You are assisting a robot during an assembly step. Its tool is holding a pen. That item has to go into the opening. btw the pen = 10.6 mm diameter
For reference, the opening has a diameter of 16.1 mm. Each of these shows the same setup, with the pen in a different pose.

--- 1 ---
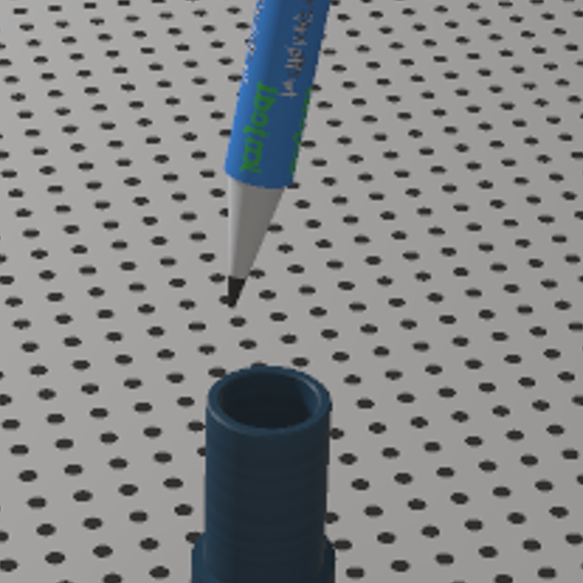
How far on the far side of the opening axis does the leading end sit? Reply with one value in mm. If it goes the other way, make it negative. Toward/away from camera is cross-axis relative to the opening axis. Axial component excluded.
-11.0
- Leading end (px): [231, 306]
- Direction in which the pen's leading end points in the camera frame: [-0.23, 0.90, 0.37]

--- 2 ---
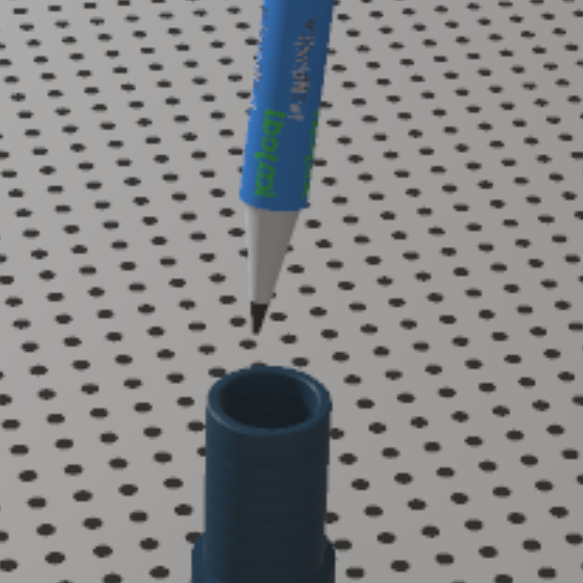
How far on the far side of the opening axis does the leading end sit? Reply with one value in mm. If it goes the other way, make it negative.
-5.0
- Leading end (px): [255, 333]
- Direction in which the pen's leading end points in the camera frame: [-0.16, 0.93, 0.33]

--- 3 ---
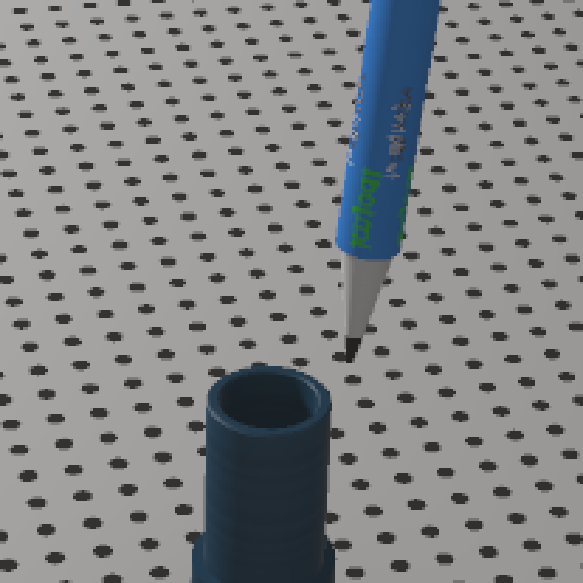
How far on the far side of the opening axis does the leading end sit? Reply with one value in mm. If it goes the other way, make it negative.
+5.7
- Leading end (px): [349, 362]
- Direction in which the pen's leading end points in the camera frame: [-0.18, 0.86, 0.48]

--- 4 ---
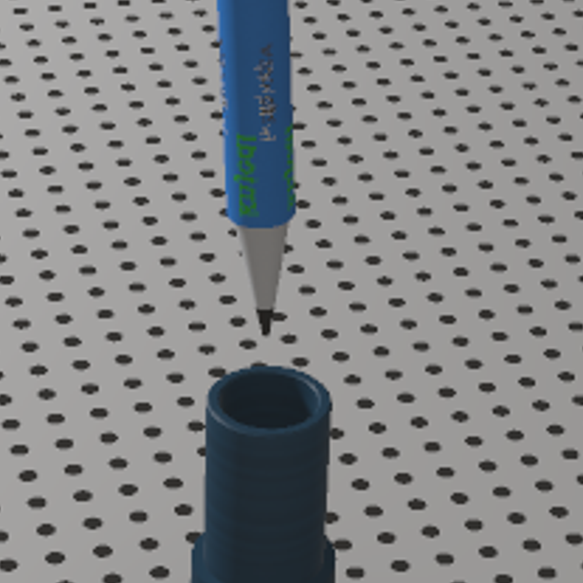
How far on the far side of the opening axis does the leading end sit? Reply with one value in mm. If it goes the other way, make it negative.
-3.8
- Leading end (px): [266, 335]
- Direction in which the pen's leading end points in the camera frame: [-0.03, 0.86, 0.51]
